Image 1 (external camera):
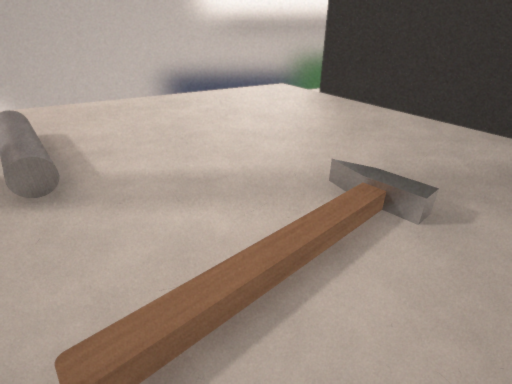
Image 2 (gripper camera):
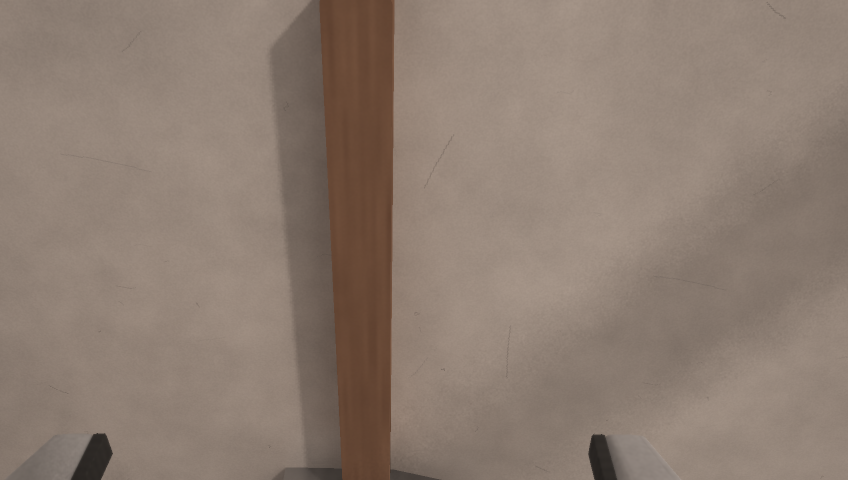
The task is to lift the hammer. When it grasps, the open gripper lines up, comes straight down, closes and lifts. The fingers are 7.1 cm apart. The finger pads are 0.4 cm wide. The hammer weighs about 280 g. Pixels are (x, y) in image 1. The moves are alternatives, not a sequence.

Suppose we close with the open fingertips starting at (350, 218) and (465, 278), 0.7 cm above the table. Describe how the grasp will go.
A finger hits the hammer on the way in.

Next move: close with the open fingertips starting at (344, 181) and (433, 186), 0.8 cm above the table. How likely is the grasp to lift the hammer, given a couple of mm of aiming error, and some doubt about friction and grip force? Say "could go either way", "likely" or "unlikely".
could go either way

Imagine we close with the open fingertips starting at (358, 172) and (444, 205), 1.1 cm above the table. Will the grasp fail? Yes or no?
Yes

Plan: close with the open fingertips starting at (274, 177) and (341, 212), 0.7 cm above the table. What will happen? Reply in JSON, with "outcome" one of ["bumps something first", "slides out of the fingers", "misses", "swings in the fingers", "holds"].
{"outcome": "bumps something first"}

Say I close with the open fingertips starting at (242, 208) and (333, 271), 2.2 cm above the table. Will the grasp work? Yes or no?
No

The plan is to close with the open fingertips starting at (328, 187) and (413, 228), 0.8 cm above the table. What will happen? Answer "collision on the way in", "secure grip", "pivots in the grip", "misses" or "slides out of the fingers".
secure grip

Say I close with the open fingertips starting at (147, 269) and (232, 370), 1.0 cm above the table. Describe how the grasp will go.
It swings in the fingers, since they grip too far from its center of mass.

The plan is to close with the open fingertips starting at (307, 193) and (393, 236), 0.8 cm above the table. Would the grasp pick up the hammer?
Yes.

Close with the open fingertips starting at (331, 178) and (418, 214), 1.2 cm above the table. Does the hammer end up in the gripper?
Yes.

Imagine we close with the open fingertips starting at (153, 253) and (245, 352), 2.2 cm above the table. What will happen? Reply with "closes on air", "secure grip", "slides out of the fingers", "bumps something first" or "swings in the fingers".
closes on air
